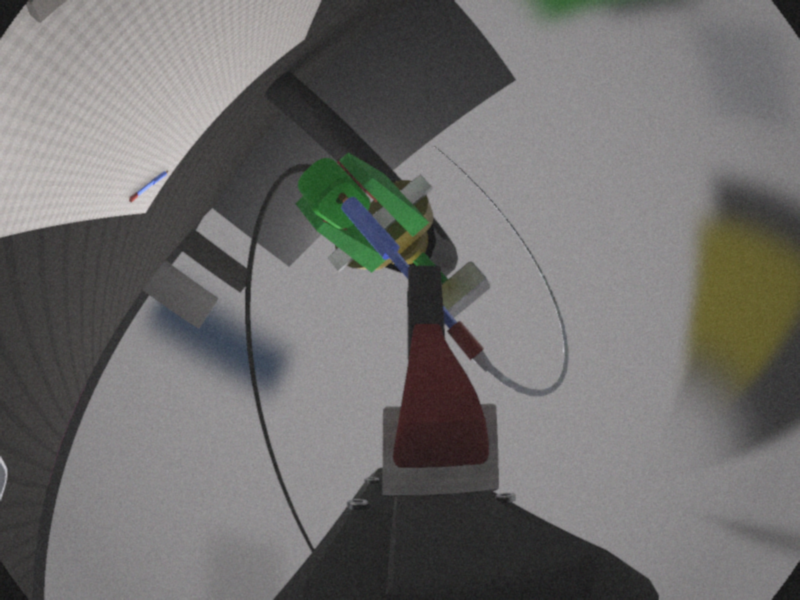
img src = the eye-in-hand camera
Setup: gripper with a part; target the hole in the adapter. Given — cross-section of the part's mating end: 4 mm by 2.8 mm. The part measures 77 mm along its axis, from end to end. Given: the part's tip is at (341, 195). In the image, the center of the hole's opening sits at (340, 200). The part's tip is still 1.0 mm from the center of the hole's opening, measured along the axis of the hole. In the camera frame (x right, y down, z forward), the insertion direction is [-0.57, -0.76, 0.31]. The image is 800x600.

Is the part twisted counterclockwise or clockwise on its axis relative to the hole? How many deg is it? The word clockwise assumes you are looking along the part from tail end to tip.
Hard to tell from this view: somewhere between 13° clockwise and 24° counterclockwise. I'd look again from closer, or from another side.
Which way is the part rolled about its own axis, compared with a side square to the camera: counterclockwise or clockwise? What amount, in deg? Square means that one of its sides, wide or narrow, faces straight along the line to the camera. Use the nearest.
Can't tell exactly from this view: probably between 23° clockwise and 14° counterclockwise. A closer look or another angle would help.
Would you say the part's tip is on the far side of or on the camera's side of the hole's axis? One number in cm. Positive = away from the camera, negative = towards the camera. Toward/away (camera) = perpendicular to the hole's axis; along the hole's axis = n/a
-0.3
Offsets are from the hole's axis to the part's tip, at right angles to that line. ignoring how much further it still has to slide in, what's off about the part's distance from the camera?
it's too close
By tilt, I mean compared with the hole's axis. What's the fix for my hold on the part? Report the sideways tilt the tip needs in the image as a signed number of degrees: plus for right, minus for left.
2°
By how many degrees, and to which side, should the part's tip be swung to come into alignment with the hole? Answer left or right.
2 degrees, right
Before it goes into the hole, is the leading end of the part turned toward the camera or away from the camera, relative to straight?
toward
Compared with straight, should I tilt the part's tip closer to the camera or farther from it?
Farther from the camera.
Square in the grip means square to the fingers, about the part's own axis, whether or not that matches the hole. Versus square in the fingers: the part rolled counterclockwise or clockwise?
Counterclockwise
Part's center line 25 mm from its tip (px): (378, 237)
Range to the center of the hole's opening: 12.2 cm
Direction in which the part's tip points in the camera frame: [-0.61, -0.75, 0.27]
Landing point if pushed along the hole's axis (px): (340, 194)
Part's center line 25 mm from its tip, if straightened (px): (376, 237)
